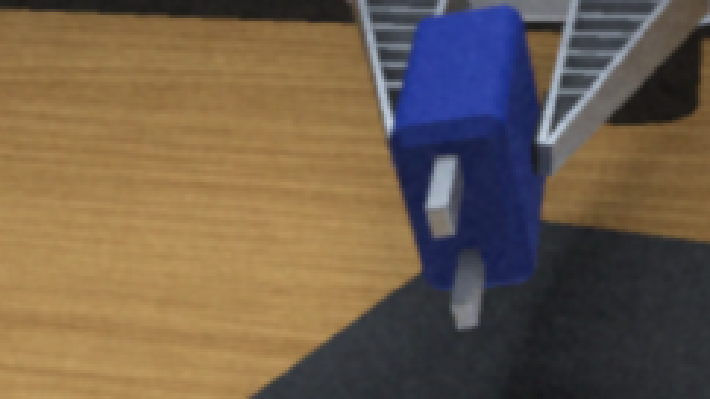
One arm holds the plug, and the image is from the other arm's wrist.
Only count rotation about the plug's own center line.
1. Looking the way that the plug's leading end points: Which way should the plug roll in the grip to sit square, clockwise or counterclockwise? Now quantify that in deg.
counterclockwise, 9 degrees
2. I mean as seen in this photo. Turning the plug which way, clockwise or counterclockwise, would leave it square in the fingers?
clockwise
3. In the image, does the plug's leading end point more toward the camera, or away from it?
toward
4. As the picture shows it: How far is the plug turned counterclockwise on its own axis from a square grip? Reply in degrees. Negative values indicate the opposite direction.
9
